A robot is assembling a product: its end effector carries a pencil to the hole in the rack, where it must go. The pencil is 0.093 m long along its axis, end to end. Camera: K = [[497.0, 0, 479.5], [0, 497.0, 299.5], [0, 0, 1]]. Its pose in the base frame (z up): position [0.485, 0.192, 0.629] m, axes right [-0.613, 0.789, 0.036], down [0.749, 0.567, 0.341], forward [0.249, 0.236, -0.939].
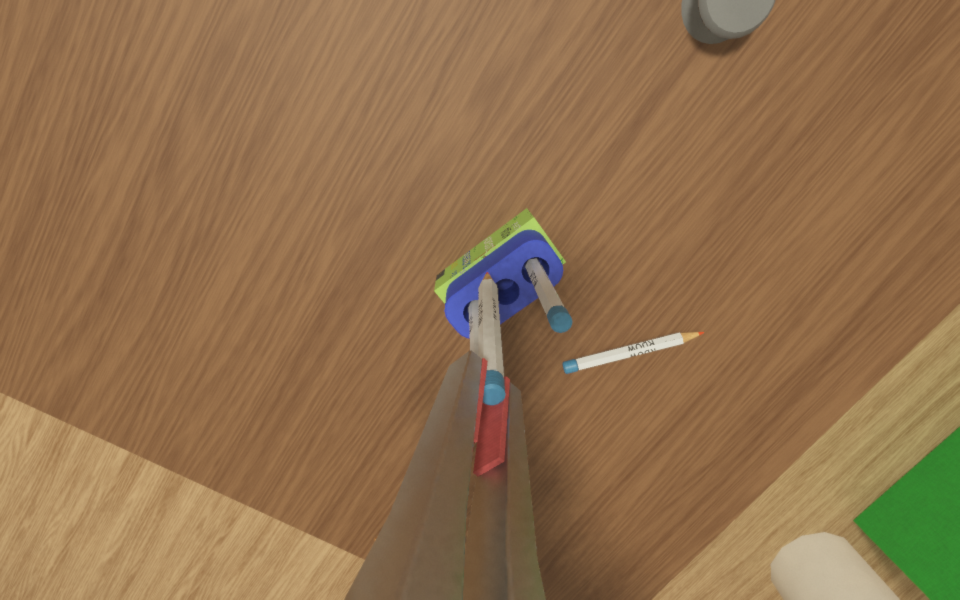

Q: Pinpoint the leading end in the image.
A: [487, 272]

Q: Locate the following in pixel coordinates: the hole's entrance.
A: [505, 291]

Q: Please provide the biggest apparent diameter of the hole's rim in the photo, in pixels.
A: 28 px

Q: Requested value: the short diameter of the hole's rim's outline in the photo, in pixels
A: 26 px

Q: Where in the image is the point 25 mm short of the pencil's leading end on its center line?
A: [488, 296]

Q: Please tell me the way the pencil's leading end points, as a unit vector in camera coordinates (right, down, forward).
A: [0.00, -0.46, 0.89]

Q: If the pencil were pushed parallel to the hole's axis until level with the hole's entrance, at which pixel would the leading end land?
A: [486, 265]

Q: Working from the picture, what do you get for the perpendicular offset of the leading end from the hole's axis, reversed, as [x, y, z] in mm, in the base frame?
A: [4.8, 16.5, 0.0]

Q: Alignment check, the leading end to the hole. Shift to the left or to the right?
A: Right

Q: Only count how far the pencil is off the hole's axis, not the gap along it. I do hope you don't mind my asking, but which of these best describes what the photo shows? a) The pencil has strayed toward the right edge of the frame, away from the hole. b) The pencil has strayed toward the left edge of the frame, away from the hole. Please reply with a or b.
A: b

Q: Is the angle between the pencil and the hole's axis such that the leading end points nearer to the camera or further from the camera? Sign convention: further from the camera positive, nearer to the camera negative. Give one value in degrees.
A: -6.9

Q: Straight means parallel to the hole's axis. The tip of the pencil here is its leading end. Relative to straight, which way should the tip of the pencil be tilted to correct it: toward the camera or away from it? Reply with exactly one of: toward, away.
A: away

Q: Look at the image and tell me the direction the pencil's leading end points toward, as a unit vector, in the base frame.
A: [-0.12, -0.05, -0.99]

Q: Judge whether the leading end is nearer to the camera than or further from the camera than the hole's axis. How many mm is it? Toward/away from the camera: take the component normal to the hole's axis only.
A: Nearer, 16 mm

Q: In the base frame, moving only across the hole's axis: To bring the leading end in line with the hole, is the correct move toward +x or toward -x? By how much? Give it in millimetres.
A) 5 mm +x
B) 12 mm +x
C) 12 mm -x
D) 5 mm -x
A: A
